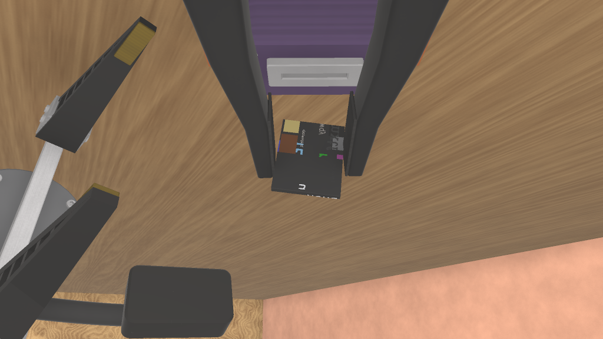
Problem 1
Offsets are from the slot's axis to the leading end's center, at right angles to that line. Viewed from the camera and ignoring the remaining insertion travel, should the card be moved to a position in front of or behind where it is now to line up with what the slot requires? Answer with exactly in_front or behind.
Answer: in_front
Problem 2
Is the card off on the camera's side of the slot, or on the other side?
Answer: the other side
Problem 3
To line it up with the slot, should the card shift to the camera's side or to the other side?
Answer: the camera's side
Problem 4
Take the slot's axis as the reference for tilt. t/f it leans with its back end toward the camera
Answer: true
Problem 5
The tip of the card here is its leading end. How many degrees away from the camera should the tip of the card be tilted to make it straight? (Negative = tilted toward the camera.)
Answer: -13.8°
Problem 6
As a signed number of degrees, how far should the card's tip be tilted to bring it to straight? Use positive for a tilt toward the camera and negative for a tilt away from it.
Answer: +13.8°
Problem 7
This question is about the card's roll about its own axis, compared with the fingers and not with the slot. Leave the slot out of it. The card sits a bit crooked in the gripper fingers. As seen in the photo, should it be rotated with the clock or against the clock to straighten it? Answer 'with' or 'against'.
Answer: against
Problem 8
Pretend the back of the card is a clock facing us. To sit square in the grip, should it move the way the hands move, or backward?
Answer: It should move backward, 3.0°.
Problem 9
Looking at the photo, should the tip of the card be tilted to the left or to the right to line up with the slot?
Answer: To the left.
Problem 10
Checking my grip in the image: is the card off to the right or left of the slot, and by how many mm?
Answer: Left, 0.8 mm
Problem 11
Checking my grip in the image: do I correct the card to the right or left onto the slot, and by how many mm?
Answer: Right, 0.8 mm
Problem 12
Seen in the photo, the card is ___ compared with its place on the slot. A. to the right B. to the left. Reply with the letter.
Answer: B
